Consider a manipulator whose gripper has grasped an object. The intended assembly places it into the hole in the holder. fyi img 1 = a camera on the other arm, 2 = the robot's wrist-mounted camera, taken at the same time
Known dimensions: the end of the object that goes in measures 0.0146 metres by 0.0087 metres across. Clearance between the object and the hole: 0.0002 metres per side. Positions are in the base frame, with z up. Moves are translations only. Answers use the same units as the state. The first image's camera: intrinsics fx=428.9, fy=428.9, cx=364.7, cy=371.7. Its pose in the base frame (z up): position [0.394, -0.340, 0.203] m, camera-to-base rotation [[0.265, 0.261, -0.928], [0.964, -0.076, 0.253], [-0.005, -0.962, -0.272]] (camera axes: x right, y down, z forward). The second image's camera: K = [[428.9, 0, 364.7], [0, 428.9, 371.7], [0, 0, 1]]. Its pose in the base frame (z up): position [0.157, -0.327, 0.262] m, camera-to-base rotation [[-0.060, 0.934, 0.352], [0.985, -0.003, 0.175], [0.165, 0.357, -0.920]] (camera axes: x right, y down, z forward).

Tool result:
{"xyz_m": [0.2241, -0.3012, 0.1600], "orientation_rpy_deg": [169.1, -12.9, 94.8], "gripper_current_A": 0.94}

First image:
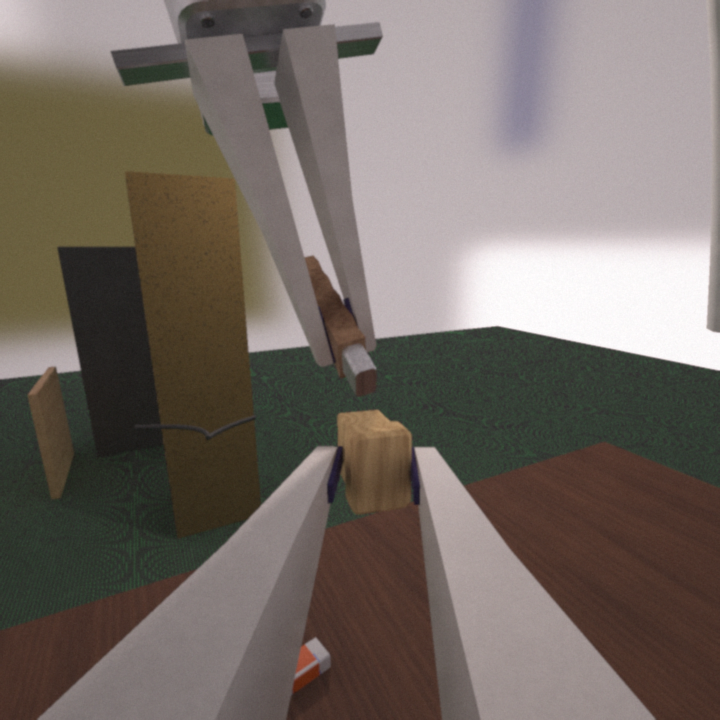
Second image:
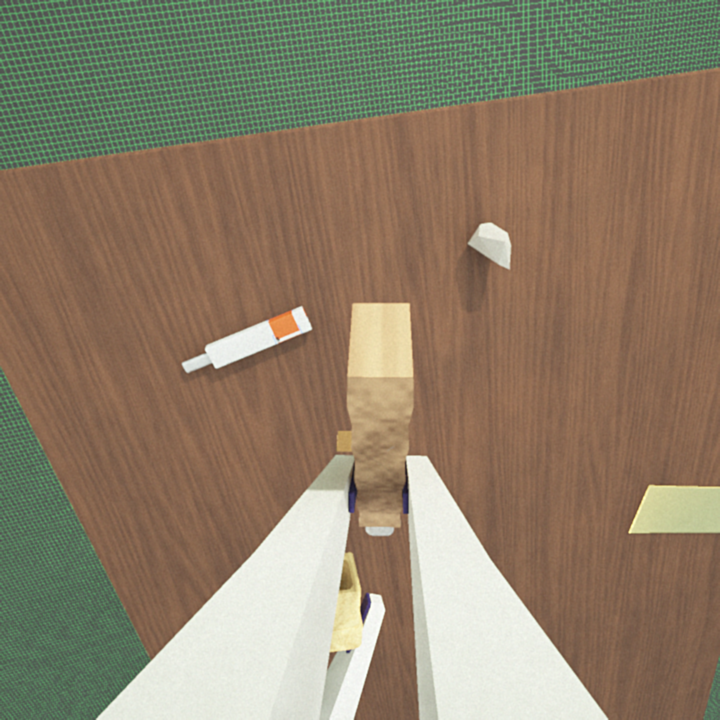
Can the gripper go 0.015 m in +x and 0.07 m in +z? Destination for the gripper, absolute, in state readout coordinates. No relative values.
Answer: [0.2391, -0.3012, 0.2300]
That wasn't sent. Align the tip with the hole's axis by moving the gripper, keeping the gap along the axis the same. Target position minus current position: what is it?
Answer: [0.0007, -0.0110, -0.0106]
